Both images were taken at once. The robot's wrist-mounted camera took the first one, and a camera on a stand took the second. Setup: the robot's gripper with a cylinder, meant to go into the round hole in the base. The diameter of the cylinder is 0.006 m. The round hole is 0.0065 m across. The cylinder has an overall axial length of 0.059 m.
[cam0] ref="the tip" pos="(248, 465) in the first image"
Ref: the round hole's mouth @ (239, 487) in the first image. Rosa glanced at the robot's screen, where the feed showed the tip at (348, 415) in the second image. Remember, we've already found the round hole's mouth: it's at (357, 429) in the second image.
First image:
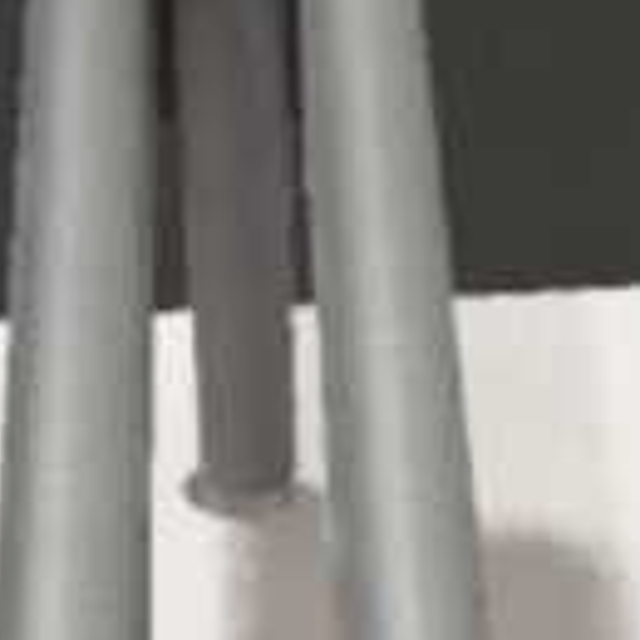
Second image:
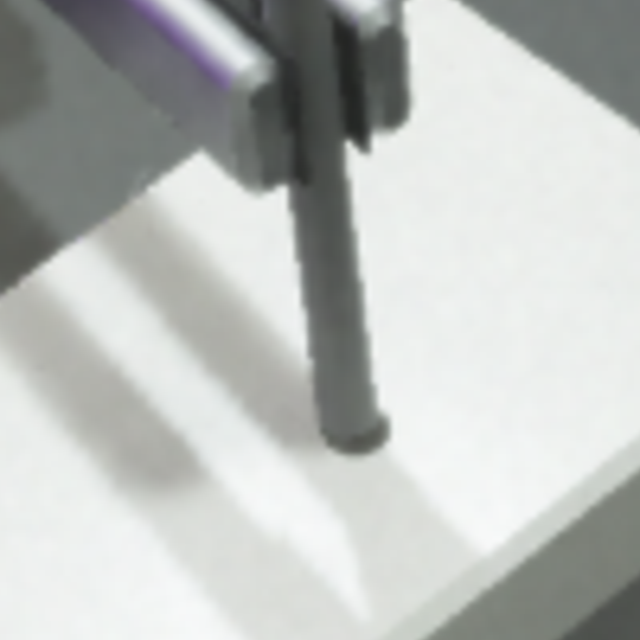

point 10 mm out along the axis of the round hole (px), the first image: (246, 342)
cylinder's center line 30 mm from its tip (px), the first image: (230, 33)
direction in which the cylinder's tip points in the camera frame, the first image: [0.02, 0.89, 0.46]
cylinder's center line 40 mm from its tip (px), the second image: (306, 92)
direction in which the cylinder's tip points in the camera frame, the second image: [-0.02, 0.69, 0.73]
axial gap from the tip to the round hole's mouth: 1.9 mm
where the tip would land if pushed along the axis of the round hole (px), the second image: (350, 428)
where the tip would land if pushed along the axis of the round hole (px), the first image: (247, 492)

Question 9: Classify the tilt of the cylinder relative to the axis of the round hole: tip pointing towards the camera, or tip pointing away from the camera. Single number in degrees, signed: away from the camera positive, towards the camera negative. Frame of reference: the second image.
-7

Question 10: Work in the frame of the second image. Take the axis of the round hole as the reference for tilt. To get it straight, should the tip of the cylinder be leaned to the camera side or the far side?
Lean it 7° to the far side.

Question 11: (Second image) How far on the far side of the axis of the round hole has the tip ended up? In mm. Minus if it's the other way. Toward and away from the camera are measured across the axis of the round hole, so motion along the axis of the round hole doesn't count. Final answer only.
0.3

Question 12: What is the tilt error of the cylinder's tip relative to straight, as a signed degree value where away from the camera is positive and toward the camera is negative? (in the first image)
+5°

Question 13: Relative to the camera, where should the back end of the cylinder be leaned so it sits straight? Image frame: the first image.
Away from the camera
